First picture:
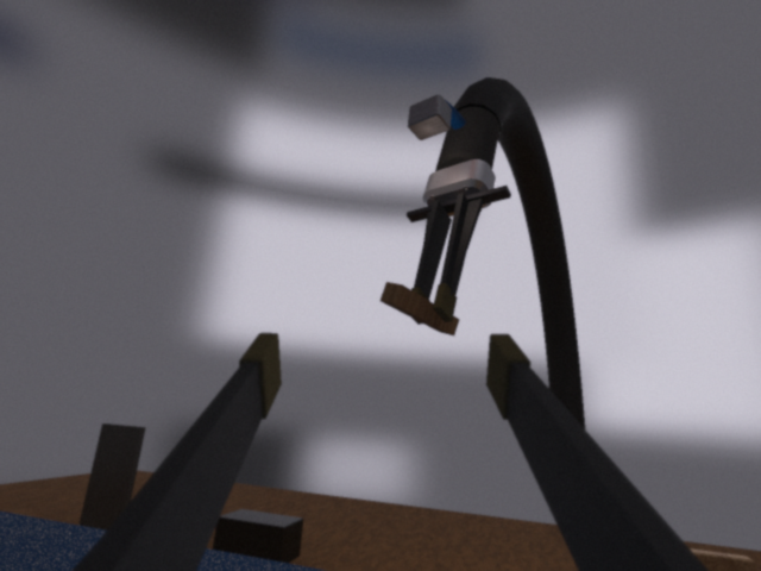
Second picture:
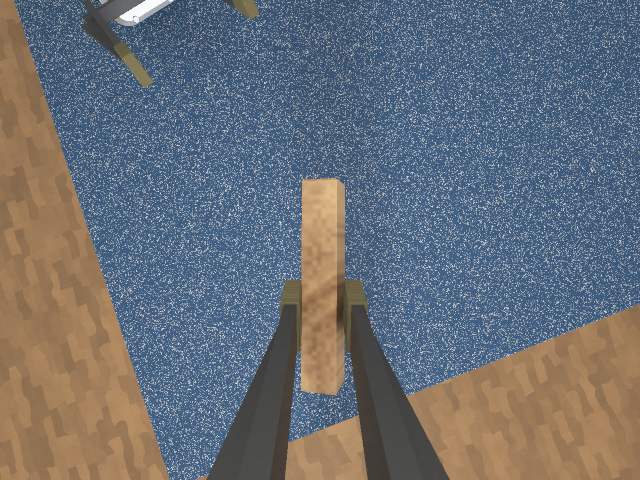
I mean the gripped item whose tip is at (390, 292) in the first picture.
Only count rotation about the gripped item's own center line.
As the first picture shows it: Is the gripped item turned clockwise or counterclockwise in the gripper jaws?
Clockwise

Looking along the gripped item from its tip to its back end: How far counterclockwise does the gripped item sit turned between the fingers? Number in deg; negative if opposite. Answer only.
-16

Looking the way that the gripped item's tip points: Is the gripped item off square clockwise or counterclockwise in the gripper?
Counterclockwise

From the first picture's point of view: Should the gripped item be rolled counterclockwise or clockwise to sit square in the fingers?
Counterclockwise
